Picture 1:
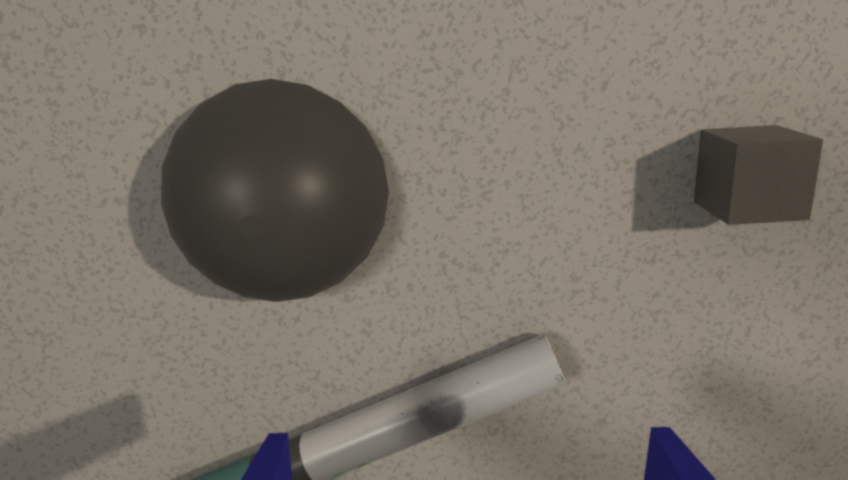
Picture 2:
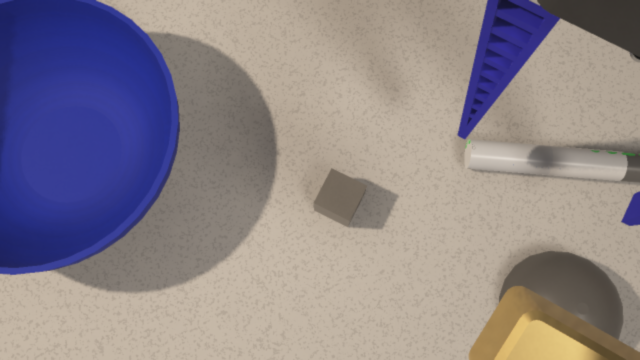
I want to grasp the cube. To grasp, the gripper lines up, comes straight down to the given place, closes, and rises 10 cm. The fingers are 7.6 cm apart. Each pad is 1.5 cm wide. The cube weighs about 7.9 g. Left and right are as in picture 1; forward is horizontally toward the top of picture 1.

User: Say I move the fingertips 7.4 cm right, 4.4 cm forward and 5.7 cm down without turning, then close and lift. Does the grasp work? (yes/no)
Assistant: yes
